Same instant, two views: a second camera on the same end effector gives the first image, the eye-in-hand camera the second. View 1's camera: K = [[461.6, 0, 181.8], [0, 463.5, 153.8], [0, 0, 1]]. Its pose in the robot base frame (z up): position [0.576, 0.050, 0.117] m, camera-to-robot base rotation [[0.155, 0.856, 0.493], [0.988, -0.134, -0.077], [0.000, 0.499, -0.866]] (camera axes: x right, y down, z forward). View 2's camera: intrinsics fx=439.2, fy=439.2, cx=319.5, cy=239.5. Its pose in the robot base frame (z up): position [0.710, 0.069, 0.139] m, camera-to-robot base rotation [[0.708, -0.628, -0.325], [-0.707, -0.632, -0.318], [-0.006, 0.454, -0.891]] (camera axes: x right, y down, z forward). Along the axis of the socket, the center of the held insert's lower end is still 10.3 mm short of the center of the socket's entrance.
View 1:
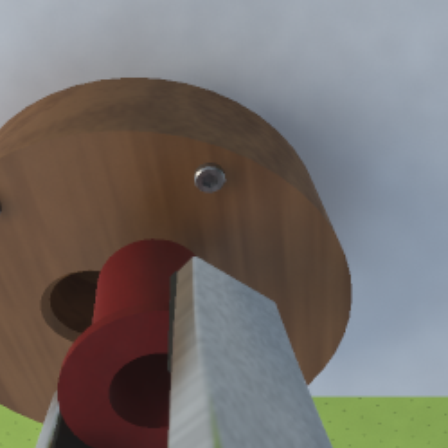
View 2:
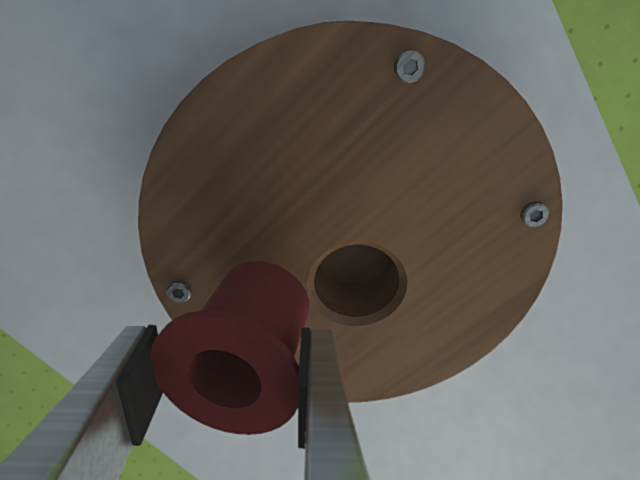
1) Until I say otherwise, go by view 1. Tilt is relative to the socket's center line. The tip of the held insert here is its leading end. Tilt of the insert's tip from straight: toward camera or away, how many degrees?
Away, 10°

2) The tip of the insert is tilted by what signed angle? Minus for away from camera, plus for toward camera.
-10°

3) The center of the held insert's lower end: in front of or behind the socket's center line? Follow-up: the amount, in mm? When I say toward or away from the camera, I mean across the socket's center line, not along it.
22.0 mm in front

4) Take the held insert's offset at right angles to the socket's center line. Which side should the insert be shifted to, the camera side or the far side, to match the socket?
The far side, 22.0 mm.

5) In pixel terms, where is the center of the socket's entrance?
[95, 310]

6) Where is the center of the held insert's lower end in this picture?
[152, 286]

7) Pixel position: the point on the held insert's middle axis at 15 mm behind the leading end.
[155, 334]

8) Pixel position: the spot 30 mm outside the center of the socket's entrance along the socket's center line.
[72, 424]

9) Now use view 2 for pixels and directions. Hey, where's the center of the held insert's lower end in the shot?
[264, 301]

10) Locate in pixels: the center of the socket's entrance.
[357, 286]

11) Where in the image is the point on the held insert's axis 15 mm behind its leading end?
[245, 337]

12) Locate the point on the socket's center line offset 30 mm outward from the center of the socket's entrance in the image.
[366, 357]

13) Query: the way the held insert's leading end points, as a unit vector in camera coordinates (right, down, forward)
[0.19, -0.46, 0.87]

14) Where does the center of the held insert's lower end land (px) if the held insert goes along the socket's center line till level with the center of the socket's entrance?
[268, 280]

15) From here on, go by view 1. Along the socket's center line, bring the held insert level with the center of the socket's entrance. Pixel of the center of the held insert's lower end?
[155, 255]
